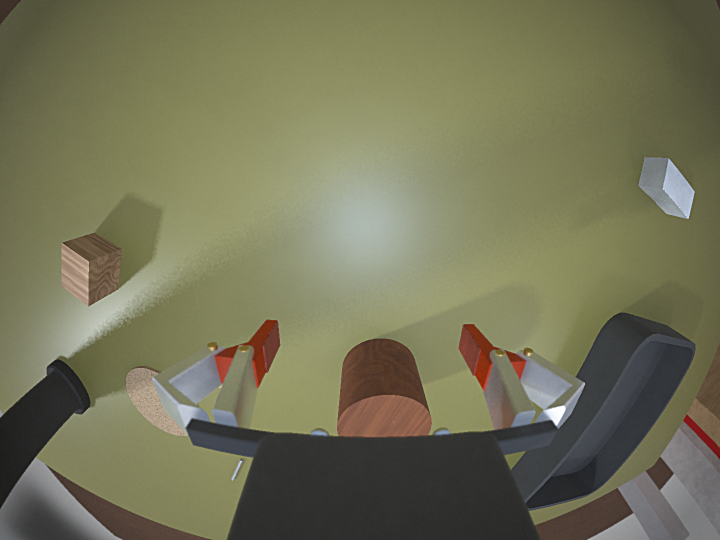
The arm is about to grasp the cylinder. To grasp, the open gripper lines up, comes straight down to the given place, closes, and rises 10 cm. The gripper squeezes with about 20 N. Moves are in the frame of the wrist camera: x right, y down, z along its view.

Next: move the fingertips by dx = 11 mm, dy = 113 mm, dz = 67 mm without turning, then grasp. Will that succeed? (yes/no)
no

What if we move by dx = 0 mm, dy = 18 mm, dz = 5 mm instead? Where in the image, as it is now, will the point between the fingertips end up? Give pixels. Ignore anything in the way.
[370, 366]

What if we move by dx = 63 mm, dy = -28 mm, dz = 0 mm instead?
[489, 281]
